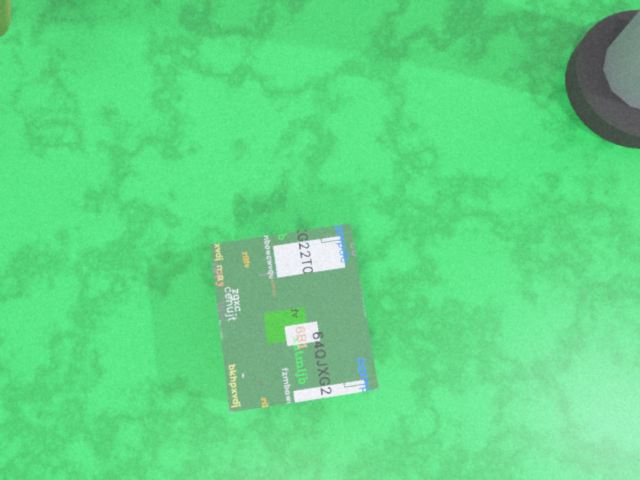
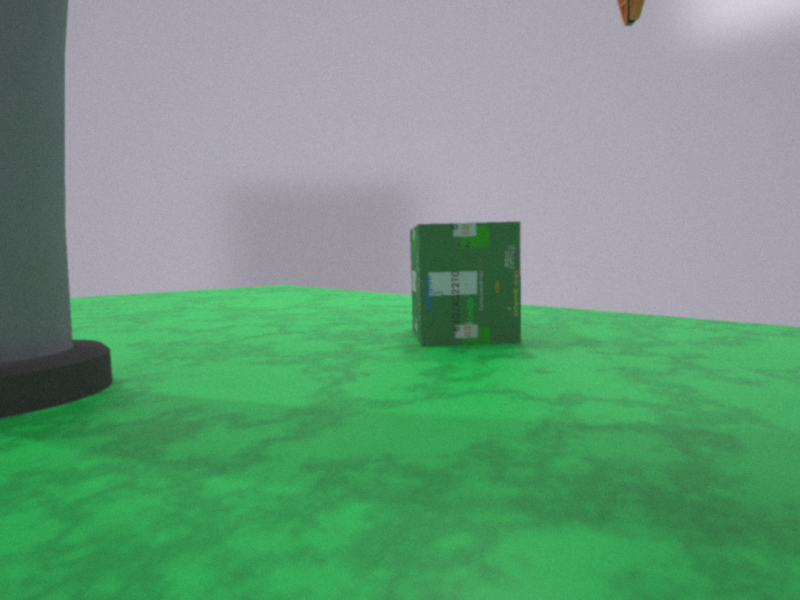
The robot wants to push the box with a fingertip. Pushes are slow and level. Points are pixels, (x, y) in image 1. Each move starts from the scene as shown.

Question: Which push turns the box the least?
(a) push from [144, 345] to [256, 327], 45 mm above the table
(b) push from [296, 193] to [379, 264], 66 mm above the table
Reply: (a)

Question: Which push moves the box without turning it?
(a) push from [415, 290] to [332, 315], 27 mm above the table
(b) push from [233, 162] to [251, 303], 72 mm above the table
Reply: (a)
